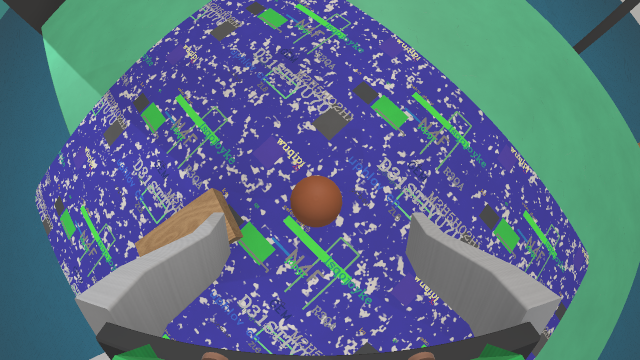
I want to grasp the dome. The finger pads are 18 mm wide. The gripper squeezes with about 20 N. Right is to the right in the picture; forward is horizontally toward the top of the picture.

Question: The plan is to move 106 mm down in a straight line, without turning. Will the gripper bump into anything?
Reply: Yes.
